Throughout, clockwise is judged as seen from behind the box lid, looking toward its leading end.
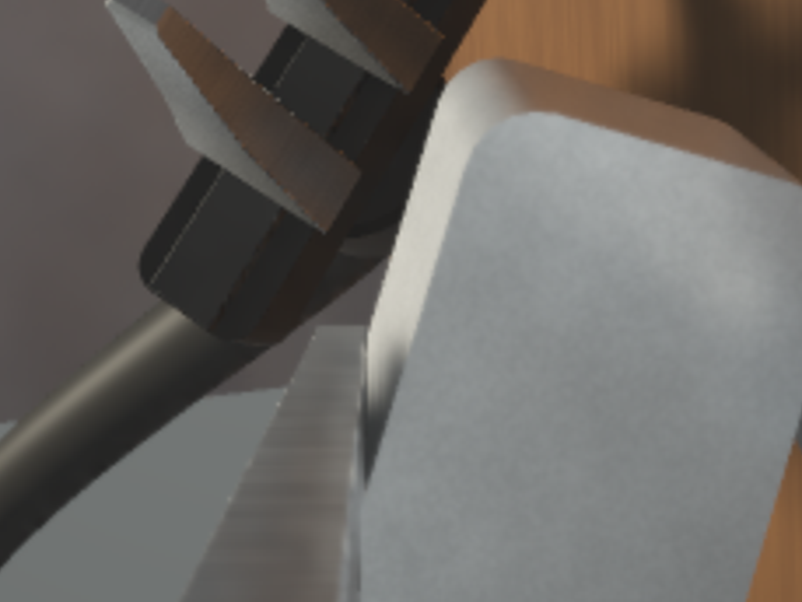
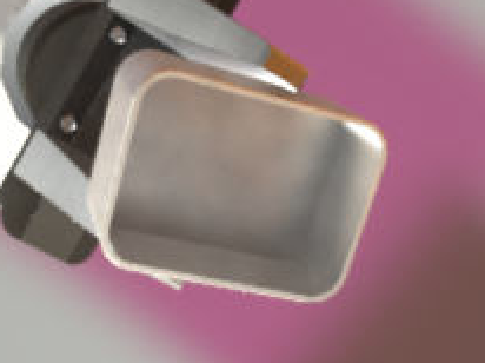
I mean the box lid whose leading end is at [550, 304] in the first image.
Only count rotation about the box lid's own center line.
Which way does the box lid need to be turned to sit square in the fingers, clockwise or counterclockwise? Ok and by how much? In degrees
17° counterclockwise
